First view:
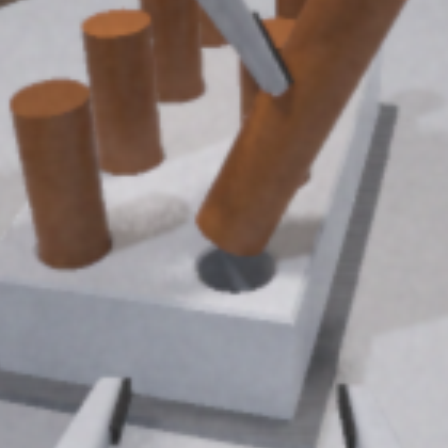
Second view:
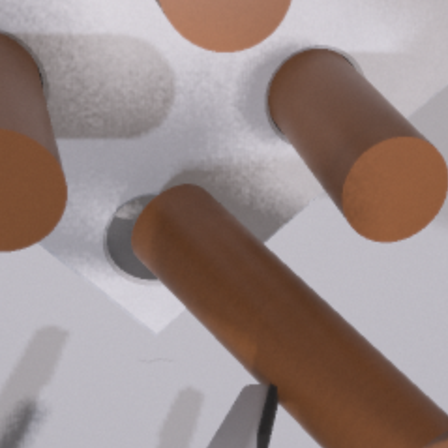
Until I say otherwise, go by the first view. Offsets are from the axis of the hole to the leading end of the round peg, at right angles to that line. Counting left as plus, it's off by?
1.3 mm

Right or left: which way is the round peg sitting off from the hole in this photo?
left

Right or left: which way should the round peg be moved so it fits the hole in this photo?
right

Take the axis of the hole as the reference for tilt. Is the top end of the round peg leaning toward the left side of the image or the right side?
Right side

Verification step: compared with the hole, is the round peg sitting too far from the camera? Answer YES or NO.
YES

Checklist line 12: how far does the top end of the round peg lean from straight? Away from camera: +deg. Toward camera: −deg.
3°
